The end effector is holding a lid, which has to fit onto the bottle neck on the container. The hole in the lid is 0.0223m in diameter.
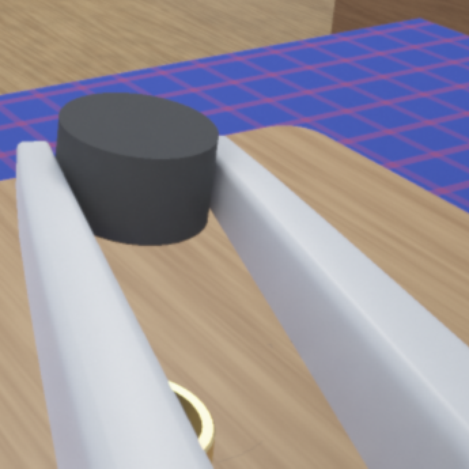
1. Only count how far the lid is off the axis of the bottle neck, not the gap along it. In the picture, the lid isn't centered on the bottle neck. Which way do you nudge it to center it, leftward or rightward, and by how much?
Rightward, 5.2 mm

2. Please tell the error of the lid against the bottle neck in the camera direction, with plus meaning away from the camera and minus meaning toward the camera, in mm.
+15.8 mm

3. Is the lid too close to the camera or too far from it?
Too far

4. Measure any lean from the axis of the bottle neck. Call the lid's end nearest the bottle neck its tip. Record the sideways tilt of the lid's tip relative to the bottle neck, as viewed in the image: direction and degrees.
Left, 2°

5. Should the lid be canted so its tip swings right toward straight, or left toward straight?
Right
